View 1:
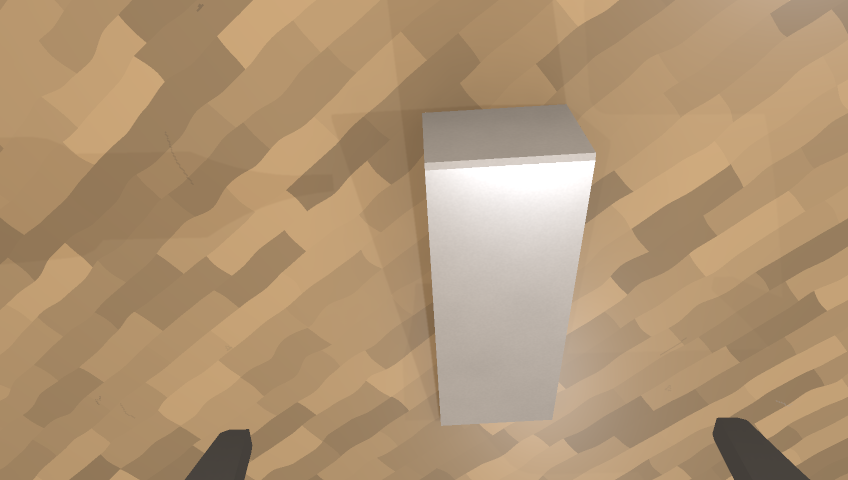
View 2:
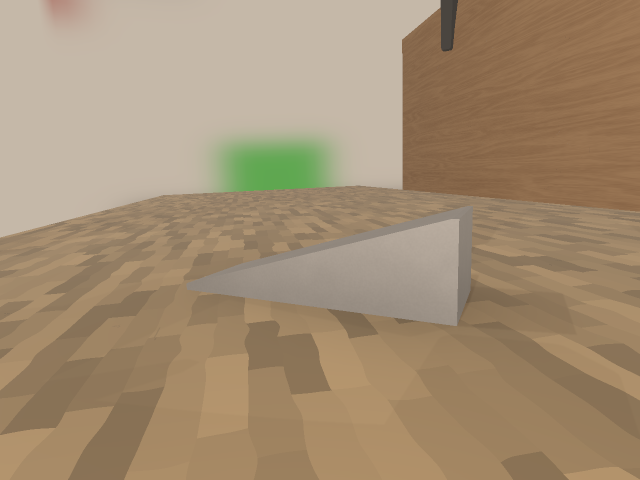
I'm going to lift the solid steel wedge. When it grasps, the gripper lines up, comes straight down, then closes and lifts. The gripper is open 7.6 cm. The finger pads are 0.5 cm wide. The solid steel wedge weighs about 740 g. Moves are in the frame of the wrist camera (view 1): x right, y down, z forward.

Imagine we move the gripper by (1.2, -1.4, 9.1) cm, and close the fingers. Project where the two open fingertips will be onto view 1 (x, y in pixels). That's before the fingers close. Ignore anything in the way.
(368, 300) and (623, 294)

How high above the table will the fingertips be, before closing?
1.9 cm

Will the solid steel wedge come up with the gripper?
Yes.

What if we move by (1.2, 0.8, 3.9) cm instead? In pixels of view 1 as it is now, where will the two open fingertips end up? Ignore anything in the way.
(352, 421) and (695, 413)

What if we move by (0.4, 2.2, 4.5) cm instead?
(319, 474) and (649, 466)

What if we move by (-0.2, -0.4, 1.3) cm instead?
(258, 392) and (674, 382)

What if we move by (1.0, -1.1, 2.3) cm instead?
(332, 345) and (716, 336)

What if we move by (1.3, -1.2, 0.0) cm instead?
(332, 361) and (795, 350)

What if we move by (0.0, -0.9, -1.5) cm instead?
(223, 405) and (759, 392)

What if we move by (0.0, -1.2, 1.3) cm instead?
(268, 351) and (684, 341)
